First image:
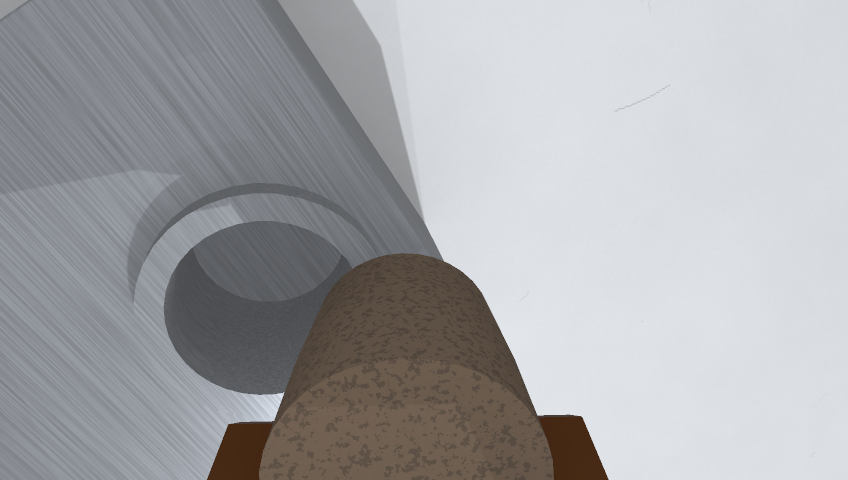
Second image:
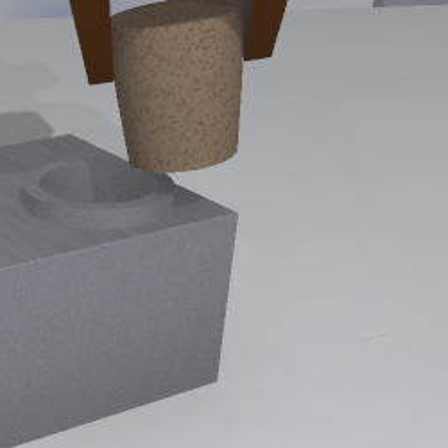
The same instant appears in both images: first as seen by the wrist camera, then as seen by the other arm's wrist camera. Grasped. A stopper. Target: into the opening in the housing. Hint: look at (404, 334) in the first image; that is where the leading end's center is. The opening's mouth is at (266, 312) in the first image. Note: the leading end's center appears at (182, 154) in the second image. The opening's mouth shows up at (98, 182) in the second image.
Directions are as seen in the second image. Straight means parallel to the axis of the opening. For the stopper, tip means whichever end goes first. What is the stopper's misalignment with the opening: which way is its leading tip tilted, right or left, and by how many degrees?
Right, 8 degrees
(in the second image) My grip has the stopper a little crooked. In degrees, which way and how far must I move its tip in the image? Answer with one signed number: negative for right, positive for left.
8°
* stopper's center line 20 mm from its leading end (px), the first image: (406, 410)
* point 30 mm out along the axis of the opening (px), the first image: (260, 427)
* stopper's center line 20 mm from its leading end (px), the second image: (177, 74)
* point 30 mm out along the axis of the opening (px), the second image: (103, 63)
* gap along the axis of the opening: 8.0 mm
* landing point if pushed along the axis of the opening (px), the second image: (179, 185)
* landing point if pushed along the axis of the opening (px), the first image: (397, 310)
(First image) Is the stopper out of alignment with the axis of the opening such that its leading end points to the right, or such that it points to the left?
right
